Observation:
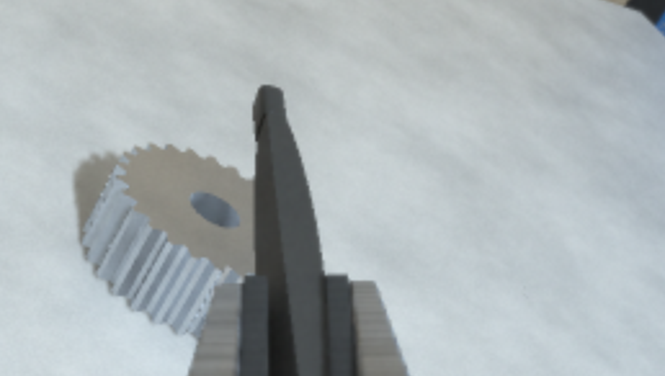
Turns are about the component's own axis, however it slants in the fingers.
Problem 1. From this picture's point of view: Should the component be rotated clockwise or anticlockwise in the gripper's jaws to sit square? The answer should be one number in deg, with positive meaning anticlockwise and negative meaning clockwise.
19.2
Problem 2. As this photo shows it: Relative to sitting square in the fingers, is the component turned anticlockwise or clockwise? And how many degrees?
Clockwise, 19.2 degrees
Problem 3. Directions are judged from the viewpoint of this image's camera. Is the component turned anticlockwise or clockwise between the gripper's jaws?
Clockwise
